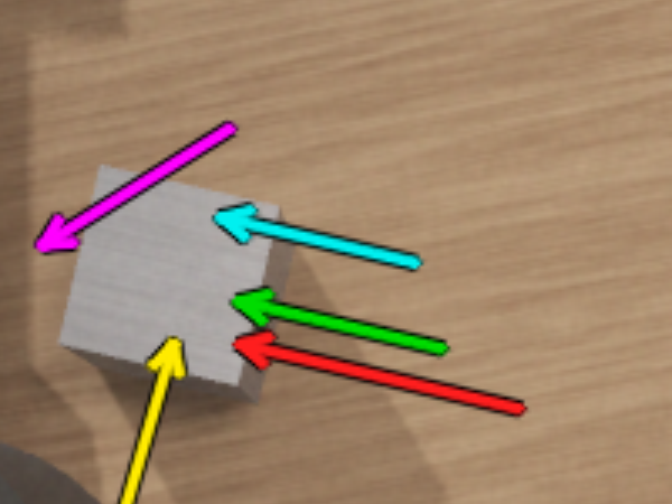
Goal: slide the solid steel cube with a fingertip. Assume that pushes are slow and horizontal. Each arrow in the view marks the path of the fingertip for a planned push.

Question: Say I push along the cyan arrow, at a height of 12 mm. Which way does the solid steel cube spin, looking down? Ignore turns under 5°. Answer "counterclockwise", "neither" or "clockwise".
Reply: counterclockwise
